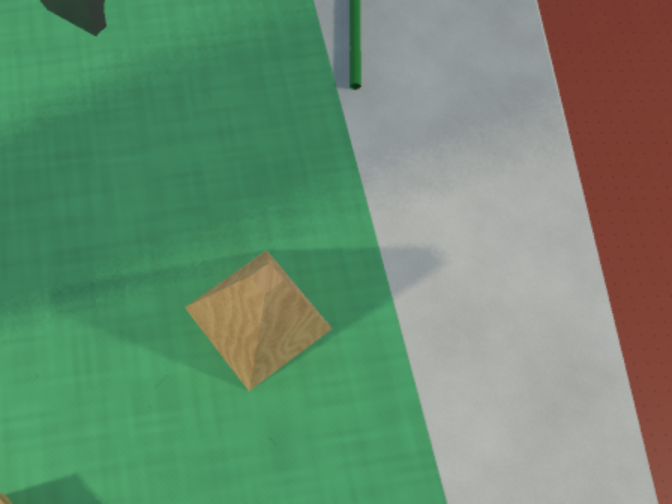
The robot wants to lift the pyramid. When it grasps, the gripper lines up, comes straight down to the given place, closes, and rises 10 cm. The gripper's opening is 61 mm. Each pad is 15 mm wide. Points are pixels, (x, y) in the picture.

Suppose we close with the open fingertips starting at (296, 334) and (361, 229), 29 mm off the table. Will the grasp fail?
Yes.
